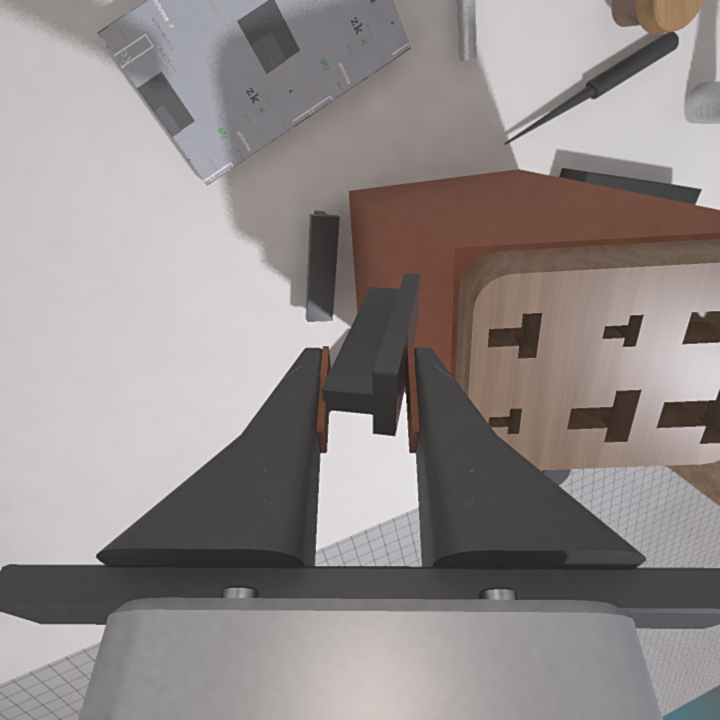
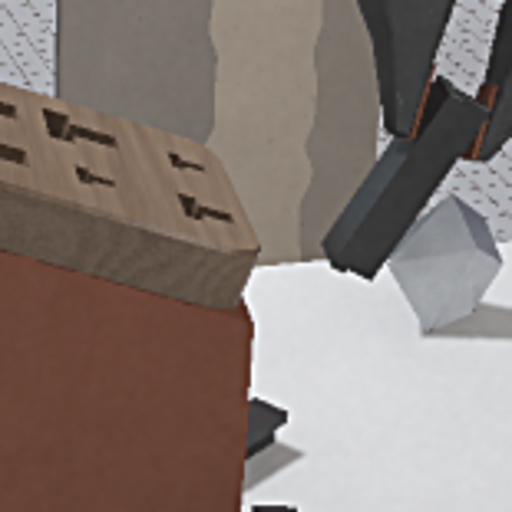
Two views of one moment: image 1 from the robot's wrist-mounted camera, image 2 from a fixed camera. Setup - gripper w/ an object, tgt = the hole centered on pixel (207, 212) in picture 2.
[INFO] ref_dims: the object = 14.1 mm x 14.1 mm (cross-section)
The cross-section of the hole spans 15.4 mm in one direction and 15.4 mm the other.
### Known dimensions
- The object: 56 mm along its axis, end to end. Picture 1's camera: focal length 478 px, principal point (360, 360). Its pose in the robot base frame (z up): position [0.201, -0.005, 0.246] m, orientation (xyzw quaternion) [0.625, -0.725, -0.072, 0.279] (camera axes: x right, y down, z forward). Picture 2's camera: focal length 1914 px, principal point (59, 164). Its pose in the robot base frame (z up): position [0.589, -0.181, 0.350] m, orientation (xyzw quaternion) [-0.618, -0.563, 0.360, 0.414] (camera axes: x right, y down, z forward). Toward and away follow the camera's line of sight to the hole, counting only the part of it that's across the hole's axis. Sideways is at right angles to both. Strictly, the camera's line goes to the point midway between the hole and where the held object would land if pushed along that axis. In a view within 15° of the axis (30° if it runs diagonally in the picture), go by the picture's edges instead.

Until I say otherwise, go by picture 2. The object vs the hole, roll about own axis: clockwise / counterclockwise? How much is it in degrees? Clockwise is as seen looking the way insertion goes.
clockwise, 3.0°

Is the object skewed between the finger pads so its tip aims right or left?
left
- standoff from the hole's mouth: 0.0025 m

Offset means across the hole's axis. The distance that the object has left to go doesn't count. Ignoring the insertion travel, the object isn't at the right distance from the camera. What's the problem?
It's too close to the camera.

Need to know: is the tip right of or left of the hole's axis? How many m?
right, 0.0395 m
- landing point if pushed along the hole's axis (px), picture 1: (394, 292)
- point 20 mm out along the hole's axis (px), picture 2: (235, 146)
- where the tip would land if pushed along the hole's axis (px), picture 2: (343, 274)
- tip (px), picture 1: (394, 296)
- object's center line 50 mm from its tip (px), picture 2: (454, 113)
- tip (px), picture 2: (347, 266)
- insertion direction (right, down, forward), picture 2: [-0.34, 0.87, 0.34]
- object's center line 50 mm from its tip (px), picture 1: (364, 387)
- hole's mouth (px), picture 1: (513, 337)

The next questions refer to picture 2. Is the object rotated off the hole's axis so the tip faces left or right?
left
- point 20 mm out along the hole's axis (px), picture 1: (533, 370)

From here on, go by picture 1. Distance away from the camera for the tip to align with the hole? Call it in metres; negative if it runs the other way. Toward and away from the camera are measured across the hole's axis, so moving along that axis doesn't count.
0.0281

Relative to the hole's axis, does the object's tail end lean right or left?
left

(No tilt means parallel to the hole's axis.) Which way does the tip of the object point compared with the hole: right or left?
Right
